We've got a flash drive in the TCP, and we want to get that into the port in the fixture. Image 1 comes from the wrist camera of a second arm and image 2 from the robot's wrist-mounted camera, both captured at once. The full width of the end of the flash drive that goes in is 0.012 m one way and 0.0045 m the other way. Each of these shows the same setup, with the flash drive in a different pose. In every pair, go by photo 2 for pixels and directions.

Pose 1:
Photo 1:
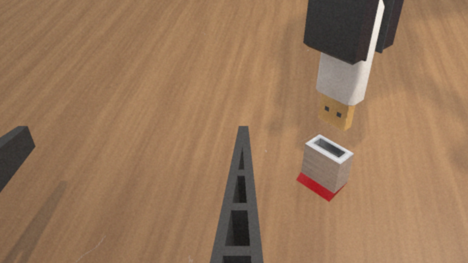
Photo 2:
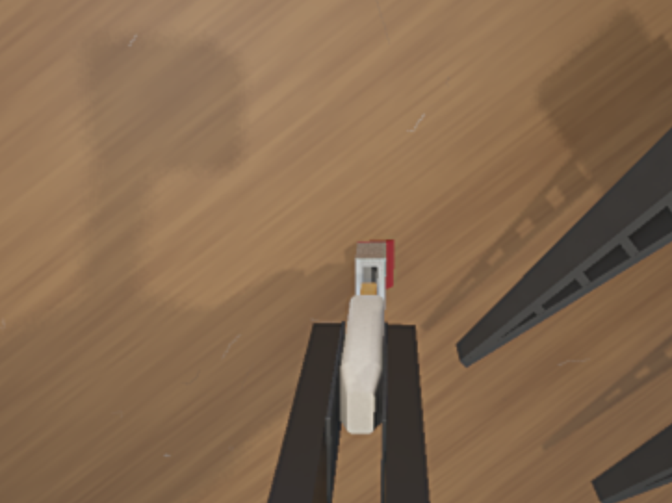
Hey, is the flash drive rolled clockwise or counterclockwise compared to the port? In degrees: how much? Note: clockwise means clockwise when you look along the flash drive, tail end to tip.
0 degrees

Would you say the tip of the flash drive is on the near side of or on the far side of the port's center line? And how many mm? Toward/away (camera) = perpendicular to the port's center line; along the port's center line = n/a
0 mm

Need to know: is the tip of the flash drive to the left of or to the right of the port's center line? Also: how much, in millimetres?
0 mm

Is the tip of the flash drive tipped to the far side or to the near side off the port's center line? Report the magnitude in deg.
0 degrees

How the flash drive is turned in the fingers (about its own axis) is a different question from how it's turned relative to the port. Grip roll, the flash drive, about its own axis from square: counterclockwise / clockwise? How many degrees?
0 degrees

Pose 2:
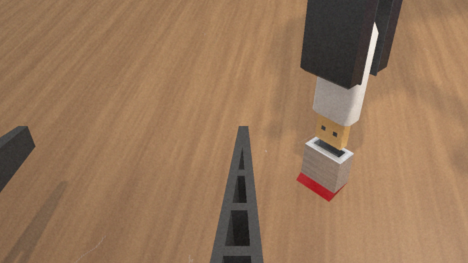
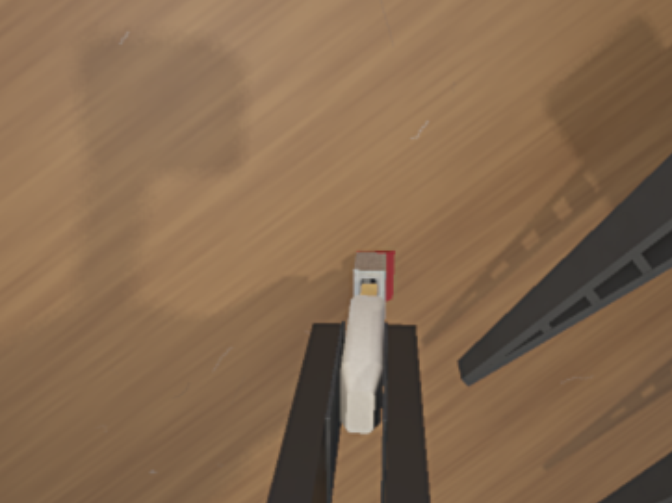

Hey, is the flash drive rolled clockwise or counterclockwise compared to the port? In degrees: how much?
0 degrees

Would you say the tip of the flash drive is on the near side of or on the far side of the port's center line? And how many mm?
0 mm

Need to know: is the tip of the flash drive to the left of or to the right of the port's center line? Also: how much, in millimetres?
0 mm

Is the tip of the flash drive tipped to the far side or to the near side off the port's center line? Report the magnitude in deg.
0 degrees

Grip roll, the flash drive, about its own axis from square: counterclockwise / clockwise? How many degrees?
1 degree clockwise

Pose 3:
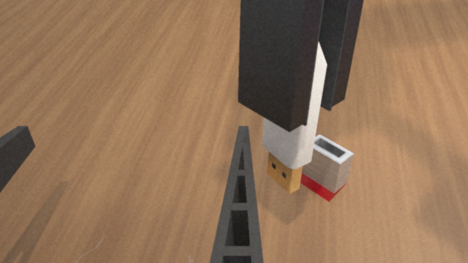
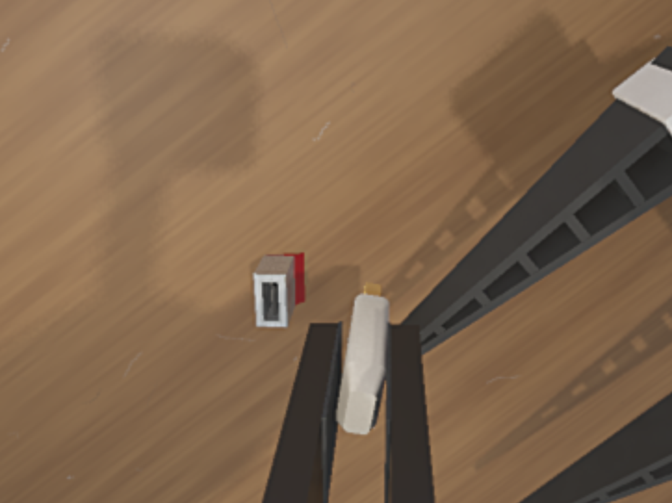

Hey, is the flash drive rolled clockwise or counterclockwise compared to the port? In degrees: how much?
9 degrees clockwise

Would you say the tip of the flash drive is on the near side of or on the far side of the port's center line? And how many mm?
8 mm to the near side

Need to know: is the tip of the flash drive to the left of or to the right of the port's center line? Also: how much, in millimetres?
28 mm right

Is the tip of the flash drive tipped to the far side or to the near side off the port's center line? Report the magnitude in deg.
0 degrees

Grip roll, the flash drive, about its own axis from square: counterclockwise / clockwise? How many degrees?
9 degrees clockwise
